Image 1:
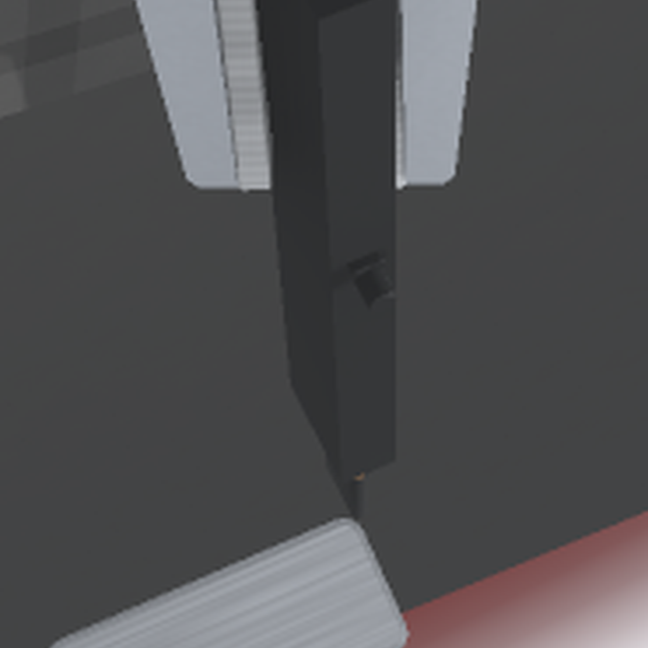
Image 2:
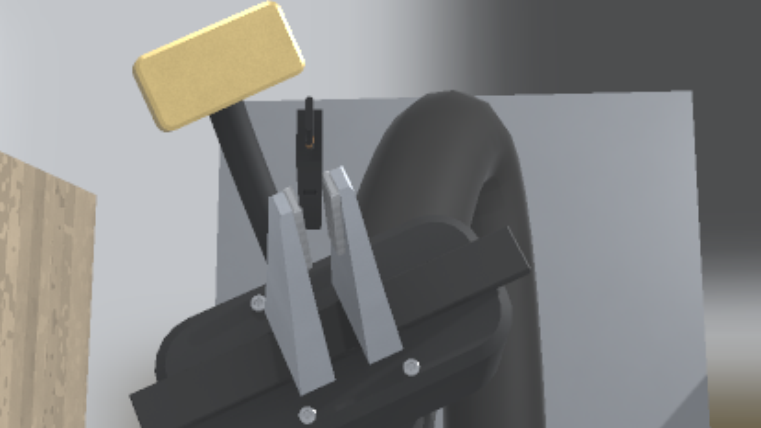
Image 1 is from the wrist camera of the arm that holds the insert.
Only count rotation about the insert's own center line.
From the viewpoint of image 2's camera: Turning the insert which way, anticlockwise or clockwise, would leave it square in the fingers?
anticlockwise

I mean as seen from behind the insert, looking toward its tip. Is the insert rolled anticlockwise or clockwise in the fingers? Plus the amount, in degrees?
anticlockwise, 24.4°

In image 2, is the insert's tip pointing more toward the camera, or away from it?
toward
